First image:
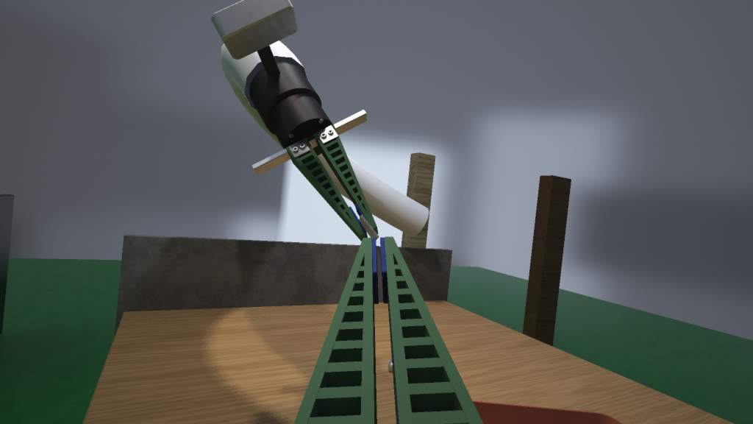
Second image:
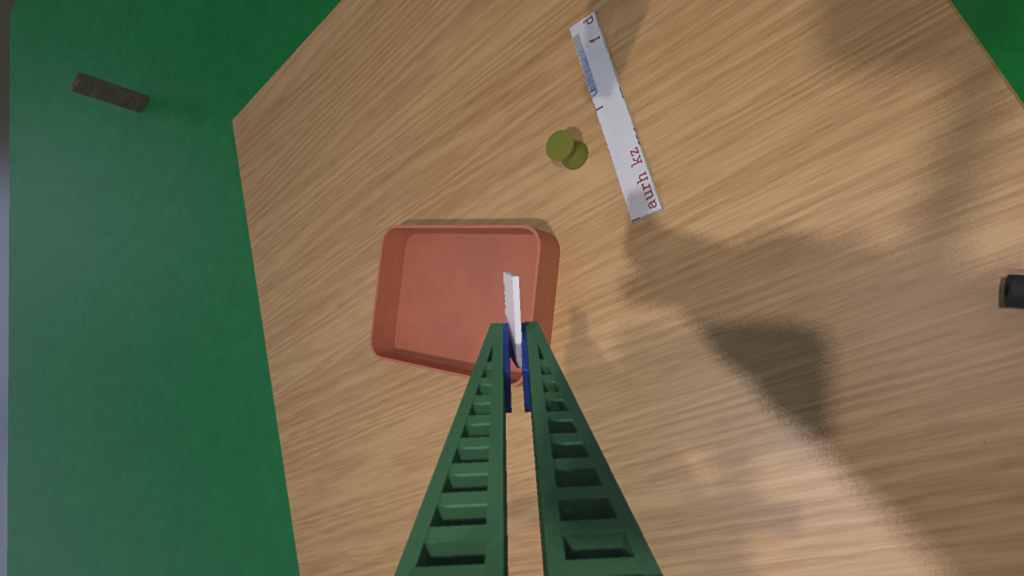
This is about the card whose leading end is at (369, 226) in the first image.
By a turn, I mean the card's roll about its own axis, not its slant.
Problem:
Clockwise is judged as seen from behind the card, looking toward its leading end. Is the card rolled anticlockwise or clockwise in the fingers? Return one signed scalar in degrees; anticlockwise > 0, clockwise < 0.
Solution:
-8.4

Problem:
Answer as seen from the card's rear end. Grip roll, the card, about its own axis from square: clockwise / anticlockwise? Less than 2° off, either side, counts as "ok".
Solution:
Clockwise

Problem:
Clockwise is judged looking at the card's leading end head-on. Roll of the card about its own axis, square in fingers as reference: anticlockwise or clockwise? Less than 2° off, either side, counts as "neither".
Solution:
Anticlockwise
